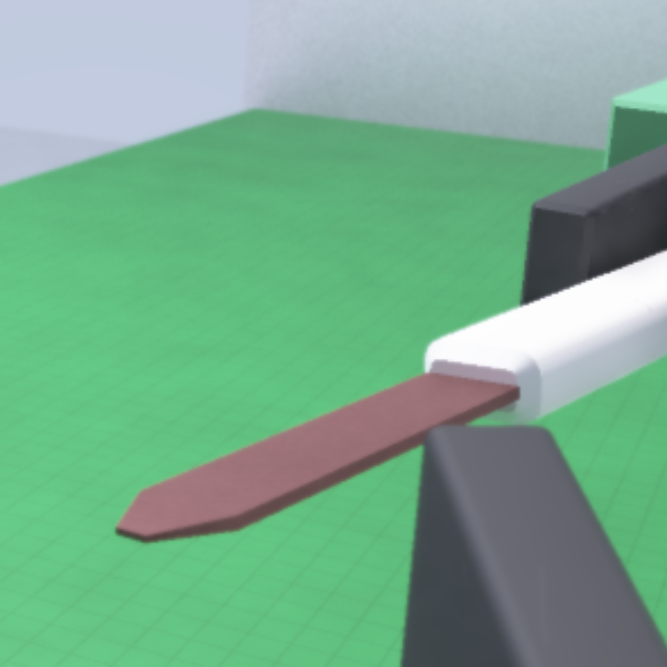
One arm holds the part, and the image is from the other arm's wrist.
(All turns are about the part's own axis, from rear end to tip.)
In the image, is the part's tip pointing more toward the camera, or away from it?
toward
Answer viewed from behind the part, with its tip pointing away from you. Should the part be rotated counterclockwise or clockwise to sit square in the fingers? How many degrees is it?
7.0° counterclockwise
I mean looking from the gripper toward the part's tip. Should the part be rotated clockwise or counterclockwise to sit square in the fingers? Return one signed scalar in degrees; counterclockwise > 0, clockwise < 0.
+7.0
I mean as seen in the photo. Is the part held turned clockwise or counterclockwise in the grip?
counterclockwise
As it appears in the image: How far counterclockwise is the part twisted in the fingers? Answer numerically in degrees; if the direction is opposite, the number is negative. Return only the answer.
+7.0
